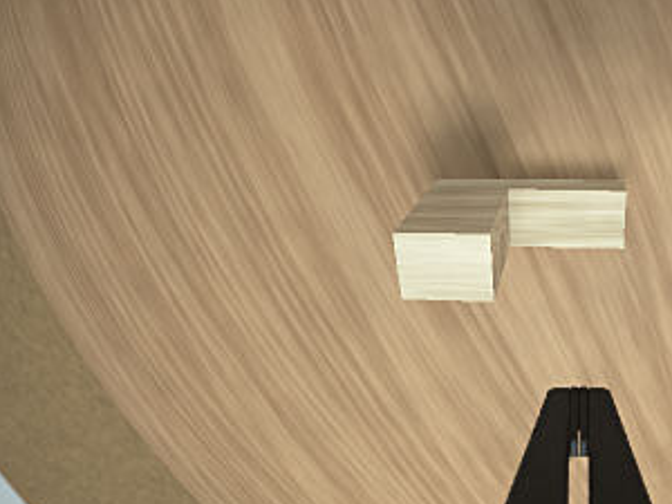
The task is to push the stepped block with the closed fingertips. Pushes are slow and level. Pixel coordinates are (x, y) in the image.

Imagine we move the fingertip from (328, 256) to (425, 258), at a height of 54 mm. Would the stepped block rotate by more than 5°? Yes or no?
No
